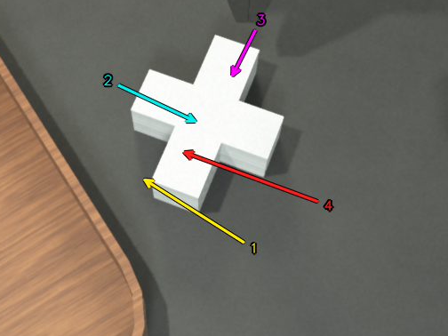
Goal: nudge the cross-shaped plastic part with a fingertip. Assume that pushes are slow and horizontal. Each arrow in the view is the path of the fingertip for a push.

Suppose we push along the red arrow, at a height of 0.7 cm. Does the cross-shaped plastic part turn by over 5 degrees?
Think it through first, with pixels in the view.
The push goes from (317, 201) to (185, 152).
In the view, it goes mostly left.
The center of mass is at (206, 123).
The push's line passes below the center of mass.
Pushing left, below the center of mass, turns it clockwise.
Answer: Yes
